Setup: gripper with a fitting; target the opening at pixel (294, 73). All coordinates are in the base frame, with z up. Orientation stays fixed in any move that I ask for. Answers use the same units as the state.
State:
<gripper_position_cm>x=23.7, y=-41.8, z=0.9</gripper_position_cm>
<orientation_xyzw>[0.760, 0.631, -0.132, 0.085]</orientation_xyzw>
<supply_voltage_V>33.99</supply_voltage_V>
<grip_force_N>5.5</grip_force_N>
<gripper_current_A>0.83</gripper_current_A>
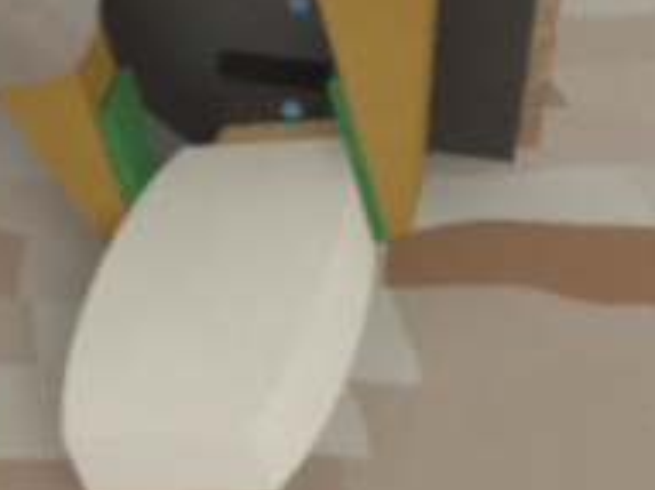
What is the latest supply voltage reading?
33.99 V
